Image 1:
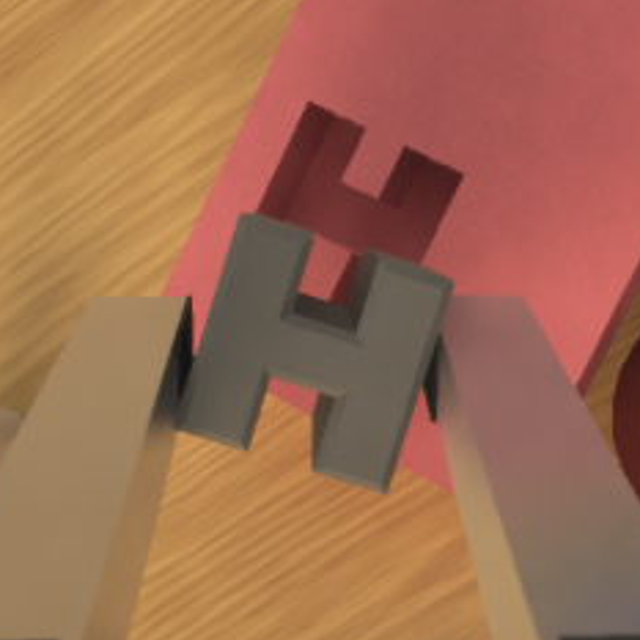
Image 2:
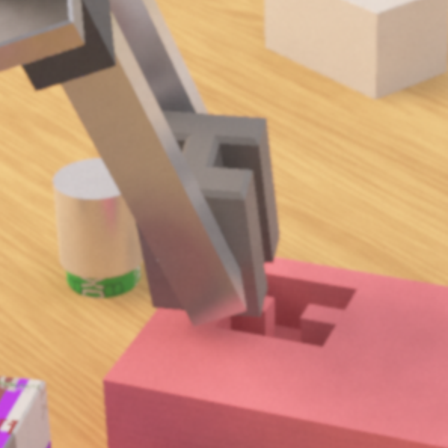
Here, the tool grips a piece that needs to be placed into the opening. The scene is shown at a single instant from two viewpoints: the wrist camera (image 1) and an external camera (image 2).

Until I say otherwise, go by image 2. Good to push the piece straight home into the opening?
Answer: Not yet. Tilt the piece's tail end 4° right and 17° farther from the camera, pivoting on its tip. Twist it 9° clockwise, as seen from its tail end. Shift the piece 17 mm right and 1 mm closer to the camera. Then slide it straight in.
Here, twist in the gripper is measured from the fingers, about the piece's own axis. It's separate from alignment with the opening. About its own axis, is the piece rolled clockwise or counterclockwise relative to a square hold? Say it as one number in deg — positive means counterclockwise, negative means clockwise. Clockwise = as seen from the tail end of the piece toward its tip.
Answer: -18
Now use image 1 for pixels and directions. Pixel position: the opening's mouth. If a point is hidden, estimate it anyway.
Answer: (346, 217)
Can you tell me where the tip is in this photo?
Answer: (312, 323)
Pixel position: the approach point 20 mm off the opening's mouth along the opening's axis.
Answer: (309, 204)
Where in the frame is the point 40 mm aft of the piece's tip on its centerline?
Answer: (313, 354)
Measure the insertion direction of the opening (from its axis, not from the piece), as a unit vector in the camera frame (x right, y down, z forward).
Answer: [0.27, 0.04, 0.96]
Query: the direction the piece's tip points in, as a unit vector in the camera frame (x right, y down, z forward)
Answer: [-0.01, -0.06, 1.00]
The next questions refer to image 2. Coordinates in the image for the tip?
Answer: (217, 274)
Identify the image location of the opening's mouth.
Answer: (287, 307)
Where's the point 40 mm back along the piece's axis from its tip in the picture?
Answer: (199, 158)
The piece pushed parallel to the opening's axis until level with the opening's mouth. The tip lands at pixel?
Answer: (219, 307)
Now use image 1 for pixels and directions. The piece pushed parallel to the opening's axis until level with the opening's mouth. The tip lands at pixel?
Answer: (329, 324)
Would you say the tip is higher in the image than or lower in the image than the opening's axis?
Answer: Lower
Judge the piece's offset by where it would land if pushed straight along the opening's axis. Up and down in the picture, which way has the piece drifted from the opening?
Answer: Down
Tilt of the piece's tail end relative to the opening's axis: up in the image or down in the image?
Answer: Down
